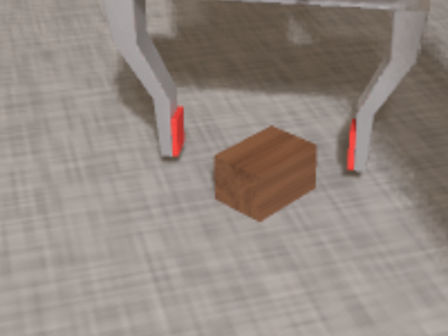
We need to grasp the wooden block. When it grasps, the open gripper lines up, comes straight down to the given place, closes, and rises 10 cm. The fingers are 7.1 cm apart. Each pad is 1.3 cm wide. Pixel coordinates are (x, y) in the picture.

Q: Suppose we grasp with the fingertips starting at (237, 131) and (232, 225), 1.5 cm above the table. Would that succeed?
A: No.
